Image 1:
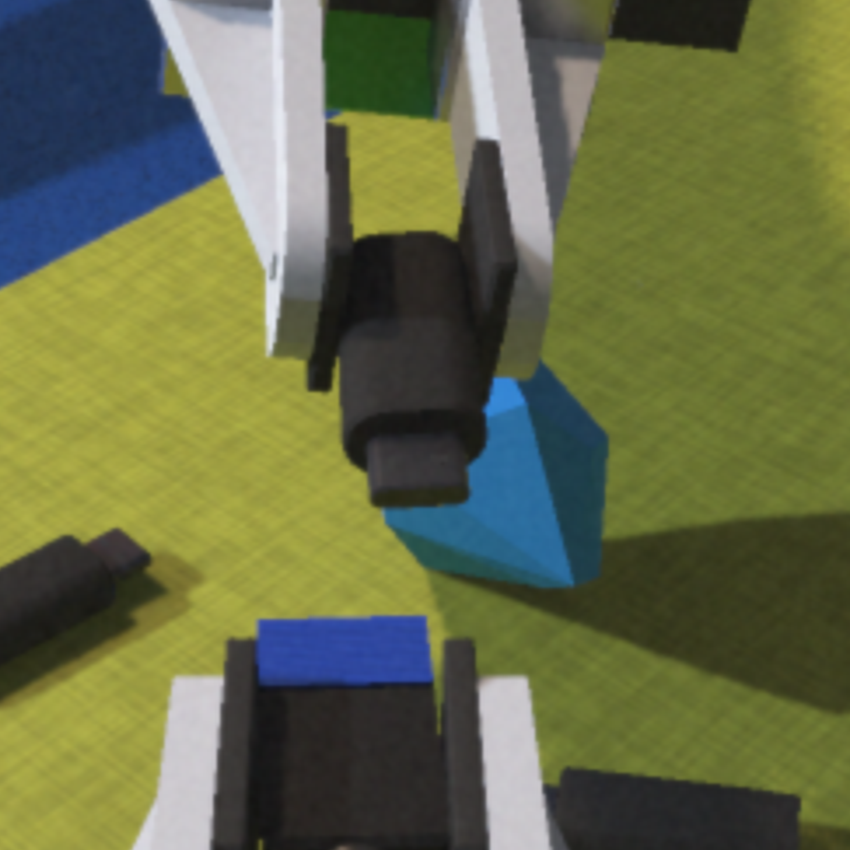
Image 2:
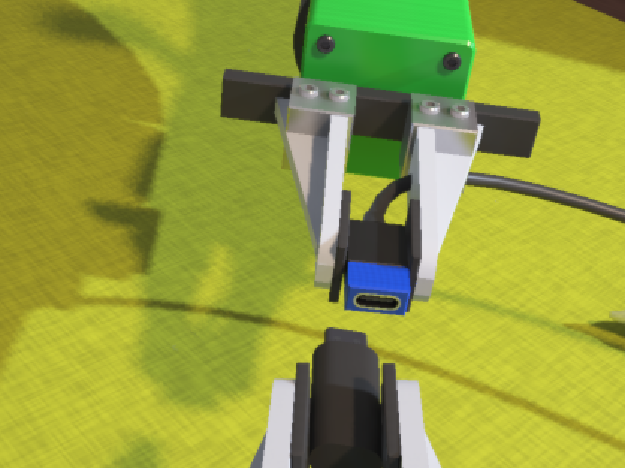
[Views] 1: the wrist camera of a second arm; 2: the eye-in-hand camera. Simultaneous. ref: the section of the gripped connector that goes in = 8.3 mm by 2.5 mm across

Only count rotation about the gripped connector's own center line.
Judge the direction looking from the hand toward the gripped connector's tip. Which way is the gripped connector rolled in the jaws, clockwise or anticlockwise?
Clockwise

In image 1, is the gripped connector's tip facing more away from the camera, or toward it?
Toward

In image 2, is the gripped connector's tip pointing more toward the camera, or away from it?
Away

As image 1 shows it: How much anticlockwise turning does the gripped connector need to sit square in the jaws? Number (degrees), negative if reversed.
-10.8
